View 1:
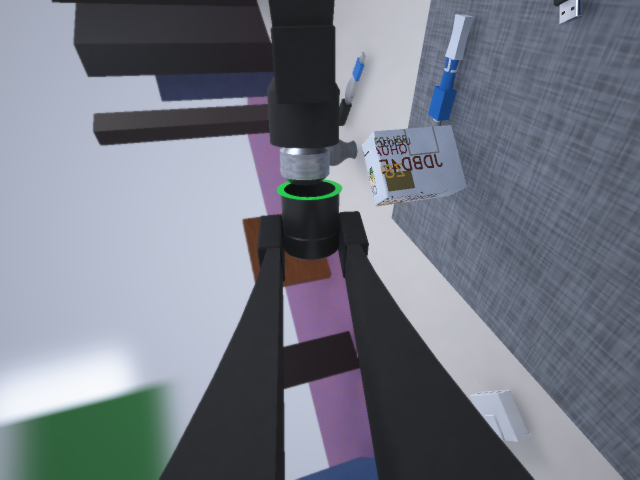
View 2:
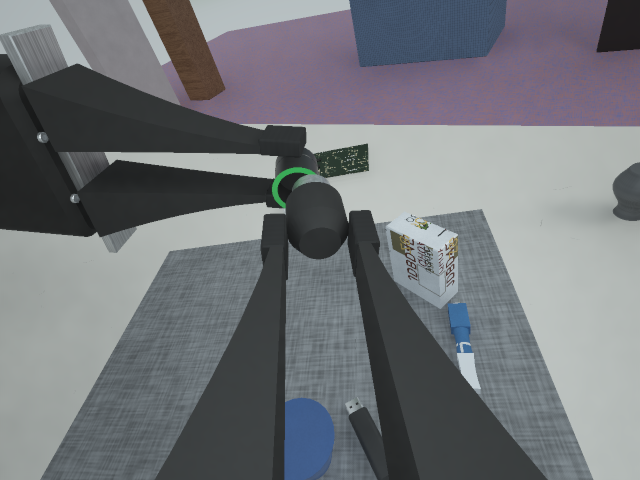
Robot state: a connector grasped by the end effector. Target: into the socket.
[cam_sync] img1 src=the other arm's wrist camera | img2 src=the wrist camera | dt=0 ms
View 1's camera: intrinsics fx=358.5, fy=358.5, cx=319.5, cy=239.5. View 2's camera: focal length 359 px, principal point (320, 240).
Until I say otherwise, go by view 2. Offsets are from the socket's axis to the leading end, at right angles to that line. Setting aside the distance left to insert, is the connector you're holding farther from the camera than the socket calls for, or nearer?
Nearer

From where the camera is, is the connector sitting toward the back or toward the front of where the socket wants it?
front

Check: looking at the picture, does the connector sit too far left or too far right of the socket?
Too far right

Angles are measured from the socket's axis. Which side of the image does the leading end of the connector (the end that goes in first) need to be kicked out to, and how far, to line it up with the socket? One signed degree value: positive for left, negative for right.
-1.7°

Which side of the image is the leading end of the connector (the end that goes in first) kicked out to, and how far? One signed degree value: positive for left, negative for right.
1.7°
